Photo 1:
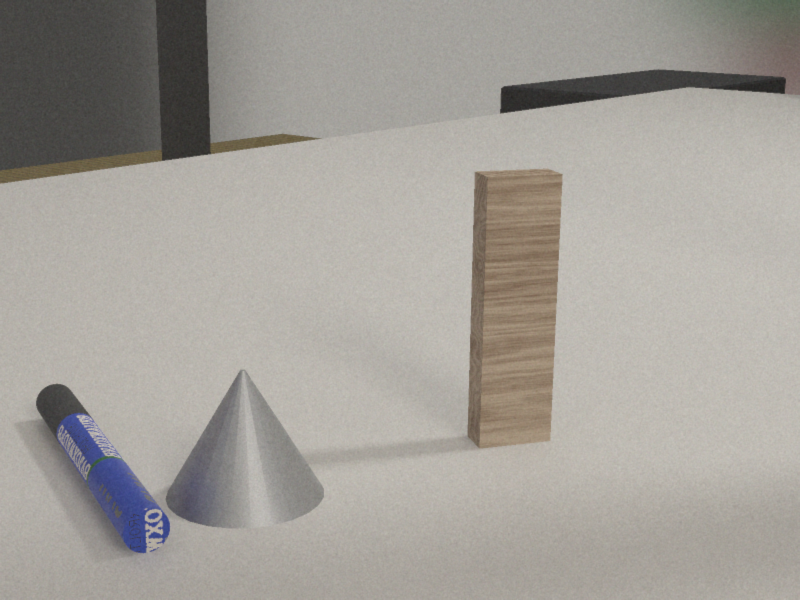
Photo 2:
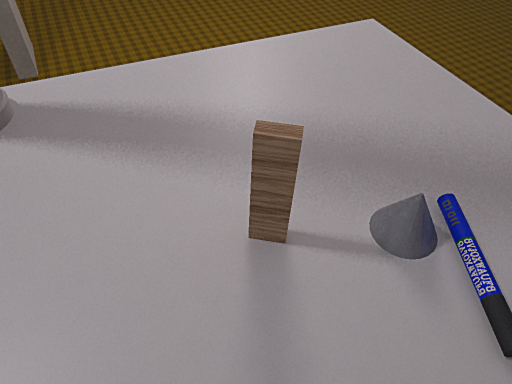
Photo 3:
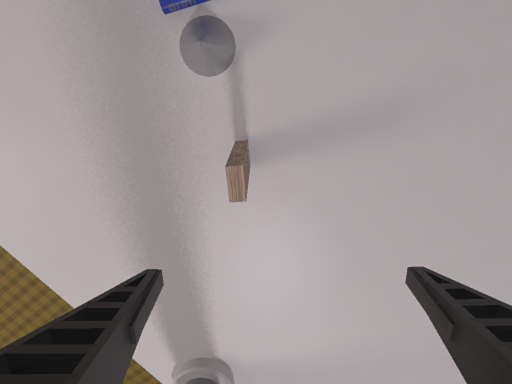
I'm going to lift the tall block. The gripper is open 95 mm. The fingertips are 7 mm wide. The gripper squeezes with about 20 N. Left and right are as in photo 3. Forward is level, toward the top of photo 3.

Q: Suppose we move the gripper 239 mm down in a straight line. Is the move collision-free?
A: No
